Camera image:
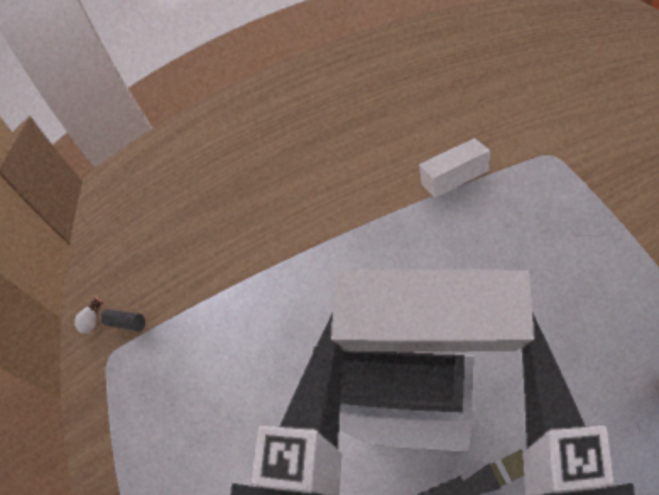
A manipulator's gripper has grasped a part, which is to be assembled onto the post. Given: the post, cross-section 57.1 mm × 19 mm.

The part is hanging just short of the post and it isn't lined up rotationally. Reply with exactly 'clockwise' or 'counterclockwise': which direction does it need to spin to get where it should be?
clockwise
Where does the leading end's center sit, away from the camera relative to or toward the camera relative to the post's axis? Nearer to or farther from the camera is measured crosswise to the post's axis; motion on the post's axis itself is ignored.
away
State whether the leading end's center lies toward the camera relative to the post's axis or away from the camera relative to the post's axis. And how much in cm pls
1.15 cm away
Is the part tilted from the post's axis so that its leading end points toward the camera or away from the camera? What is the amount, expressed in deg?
13° away
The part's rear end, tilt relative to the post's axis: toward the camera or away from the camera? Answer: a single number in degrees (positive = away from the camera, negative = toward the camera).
-13
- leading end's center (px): (432, 322)
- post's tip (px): (383, 376)
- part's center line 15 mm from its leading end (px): (432, 312)
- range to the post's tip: 13.9 cm
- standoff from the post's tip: 0.45 cm
